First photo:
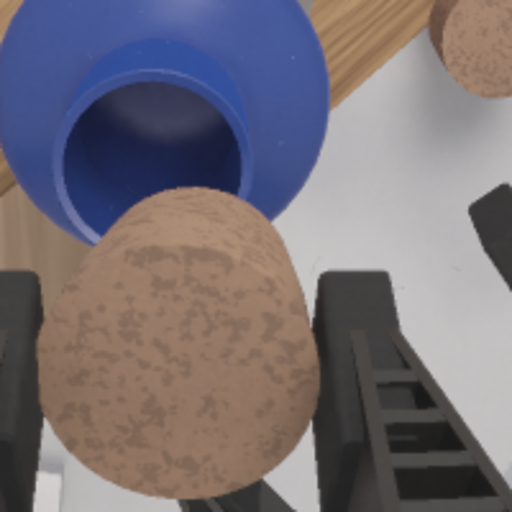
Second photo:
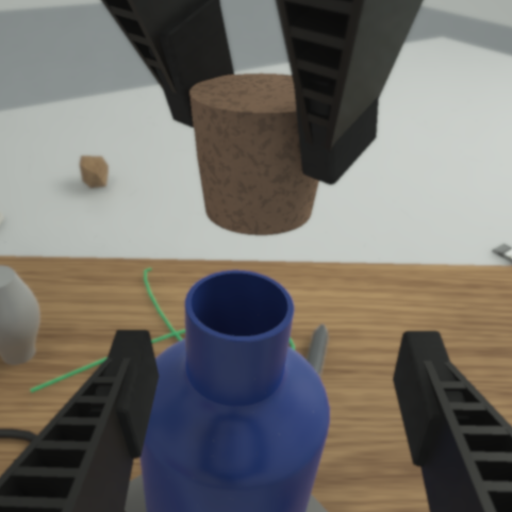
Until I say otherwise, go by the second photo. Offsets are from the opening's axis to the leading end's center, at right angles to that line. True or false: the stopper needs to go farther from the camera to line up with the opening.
True
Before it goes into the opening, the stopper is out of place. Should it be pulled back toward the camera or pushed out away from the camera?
Pushed out
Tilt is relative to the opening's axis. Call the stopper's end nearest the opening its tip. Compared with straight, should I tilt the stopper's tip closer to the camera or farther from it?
Farther from the camera.
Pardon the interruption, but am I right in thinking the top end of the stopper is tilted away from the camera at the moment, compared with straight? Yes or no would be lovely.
Yes
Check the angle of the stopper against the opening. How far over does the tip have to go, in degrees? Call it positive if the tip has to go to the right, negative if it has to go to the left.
-3°
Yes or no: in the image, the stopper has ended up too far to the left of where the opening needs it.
No
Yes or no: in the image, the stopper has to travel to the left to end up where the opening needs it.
Yes
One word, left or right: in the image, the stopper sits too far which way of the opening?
right
